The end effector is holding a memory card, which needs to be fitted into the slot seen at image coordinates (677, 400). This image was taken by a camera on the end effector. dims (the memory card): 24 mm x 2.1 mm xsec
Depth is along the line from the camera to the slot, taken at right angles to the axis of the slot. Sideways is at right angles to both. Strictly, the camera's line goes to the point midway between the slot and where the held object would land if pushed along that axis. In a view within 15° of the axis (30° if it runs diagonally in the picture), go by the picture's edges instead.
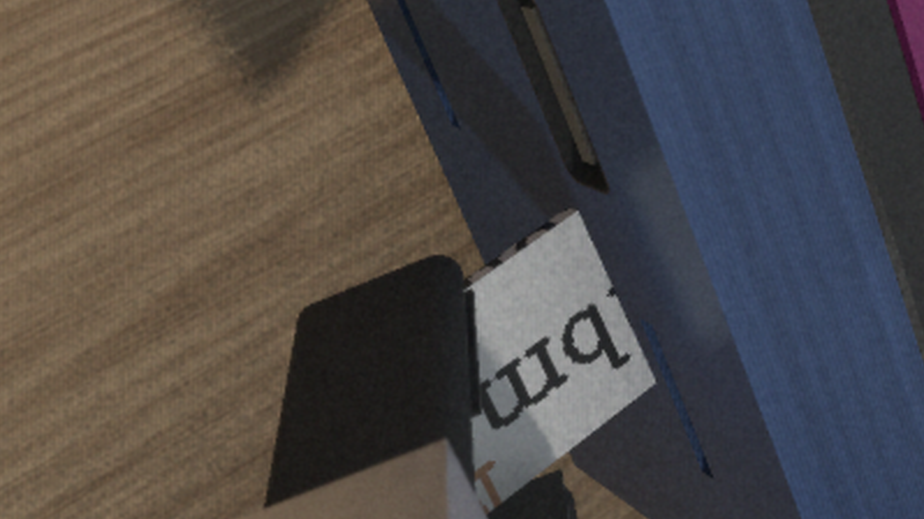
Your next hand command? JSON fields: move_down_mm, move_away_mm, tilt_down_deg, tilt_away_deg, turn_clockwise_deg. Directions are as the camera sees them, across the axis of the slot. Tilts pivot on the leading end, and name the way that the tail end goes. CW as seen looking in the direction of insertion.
{"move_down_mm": 14.0, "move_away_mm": 13.2, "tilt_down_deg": 0, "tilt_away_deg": 0, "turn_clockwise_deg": 5}
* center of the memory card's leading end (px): (613, 295)
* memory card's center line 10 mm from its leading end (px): (546, 344)
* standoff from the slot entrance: 3.5 mm
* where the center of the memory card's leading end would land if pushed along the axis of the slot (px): (636, 279)
